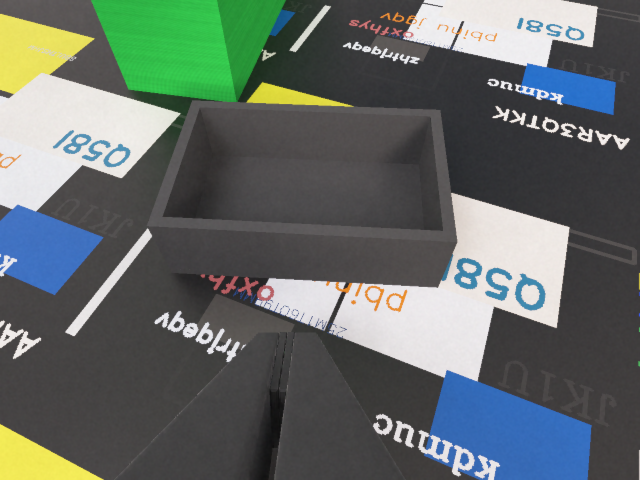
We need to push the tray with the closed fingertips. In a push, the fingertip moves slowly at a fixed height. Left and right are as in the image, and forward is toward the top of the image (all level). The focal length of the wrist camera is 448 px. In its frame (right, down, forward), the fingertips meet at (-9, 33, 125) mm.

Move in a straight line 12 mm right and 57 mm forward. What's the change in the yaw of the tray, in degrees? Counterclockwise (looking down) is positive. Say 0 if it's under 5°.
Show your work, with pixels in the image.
The push goes from (288, 356) to (328, 200).
In the image, it goes mostly up.
The center of mass is at (309, 196). Projected to the push's height, it's at (308, 179).
The push's line passes right of the center of mass.
Pushing up, right of the center of mass, turns it counterclockwise.
Answer: 11
